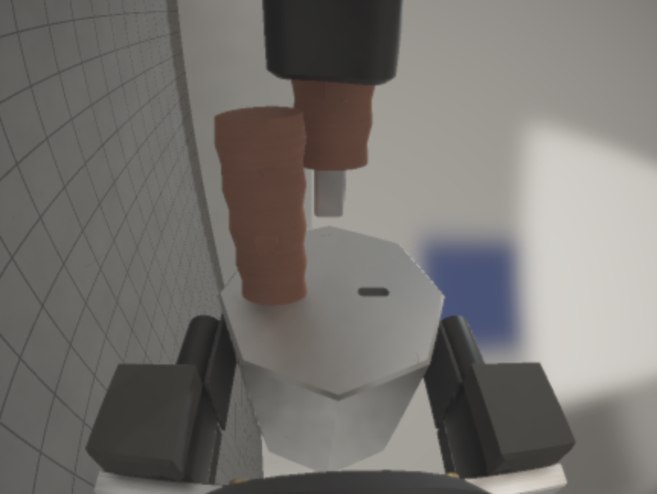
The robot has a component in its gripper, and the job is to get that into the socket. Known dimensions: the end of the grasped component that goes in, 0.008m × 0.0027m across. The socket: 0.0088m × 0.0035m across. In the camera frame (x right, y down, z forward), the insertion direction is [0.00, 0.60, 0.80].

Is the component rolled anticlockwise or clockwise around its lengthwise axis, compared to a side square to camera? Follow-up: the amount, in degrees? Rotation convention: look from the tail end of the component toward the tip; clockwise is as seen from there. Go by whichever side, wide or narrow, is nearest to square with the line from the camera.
anticlockwise, 5 degrees
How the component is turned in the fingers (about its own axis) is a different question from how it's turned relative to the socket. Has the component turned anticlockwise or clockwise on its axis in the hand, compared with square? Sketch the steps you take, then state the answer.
Across its tip, its midline runs from (314, 214) to (343, 214)
Square in the fingers, that would run from (314, 212) to (343, 216)
So it's rolled about 13° anticlockwise
Answer: anticlockwise
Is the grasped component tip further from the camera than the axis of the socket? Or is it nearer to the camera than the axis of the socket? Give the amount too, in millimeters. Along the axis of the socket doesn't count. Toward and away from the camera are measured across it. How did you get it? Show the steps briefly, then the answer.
Tip at (328, 214), socket at (373, 292)
Gap along the axis ≈ 15.1 mm
Pushed straight in, it lands at (327, 257)
Its miss has a component of 29.6 px further from the camera
Scale that way ≈ 2.41 px/mm
Offset = 29.6 / 2.41 = 12.3 mm
Answer: further, 12.3 mm
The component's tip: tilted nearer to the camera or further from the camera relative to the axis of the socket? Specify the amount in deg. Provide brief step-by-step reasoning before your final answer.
If it were straight, the component would be seen about 57° from end-on
It's seen about 52° from end-on
Its tail end leans 57 - 52 = 5° nearer to the camera, so its tip points further from the camera
Answer: further, 5 degrees
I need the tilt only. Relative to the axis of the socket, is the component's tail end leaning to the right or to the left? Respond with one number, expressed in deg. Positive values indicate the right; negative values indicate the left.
1
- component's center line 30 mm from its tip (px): (333, 108)
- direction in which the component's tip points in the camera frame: [0.00, 0.53, 0.85]
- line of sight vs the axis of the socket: 45 degrees
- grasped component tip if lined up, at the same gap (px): (381, 248)
